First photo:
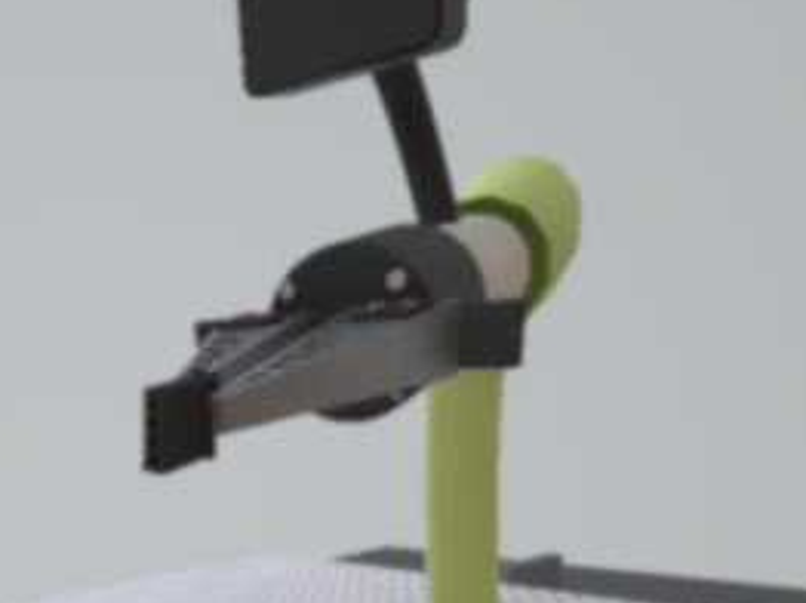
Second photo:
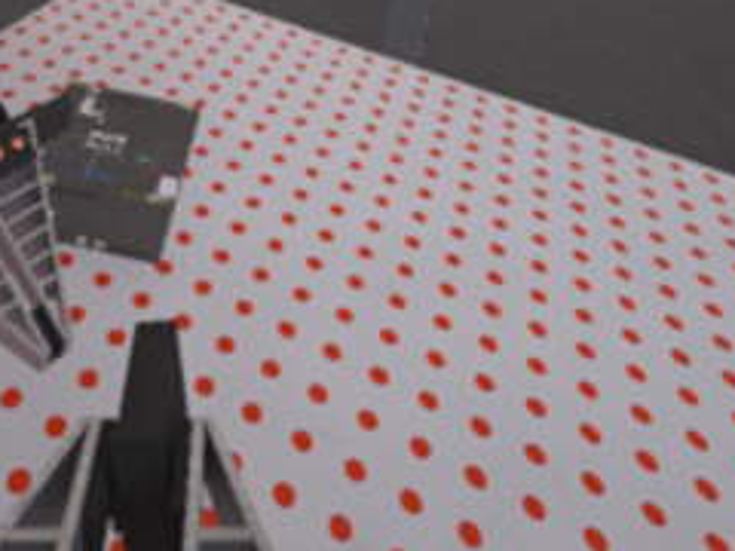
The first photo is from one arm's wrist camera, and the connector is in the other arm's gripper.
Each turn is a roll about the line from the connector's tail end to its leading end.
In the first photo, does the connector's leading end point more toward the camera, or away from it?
Toward
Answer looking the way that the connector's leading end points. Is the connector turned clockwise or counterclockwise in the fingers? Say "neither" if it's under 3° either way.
Counterclockwise
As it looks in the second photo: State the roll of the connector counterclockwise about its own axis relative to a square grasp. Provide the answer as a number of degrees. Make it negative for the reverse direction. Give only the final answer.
6
